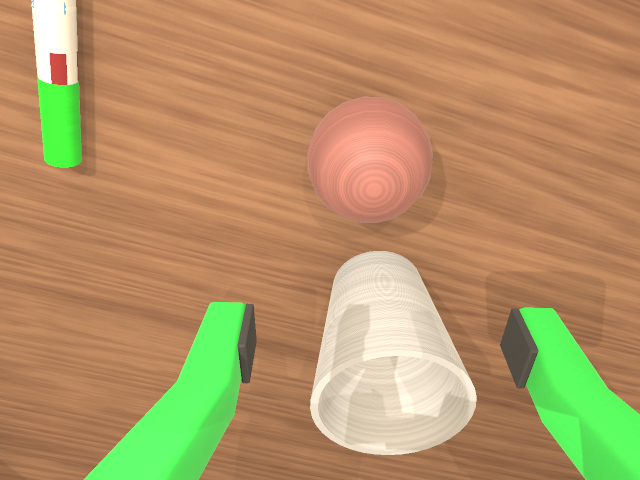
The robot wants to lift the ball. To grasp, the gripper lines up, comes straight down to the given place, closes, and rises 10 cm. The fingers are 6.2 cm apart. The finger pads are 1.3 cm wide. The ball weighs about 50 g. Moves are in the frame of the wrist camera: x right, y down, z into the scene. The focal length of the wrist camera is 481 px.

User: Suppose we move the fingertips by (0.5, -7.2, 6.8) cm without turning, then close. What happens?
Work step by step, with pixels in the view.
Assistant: Open fingertips: (292, 106) and (451, 108)
Their height above the table: 3.7 cm
Way in: clear.
The fingers overlap it by 0.6 cm from their tips.
They meet a corner or a slope.
That's too steep for friction to hold.
Answer: It slips out as the fingers close.
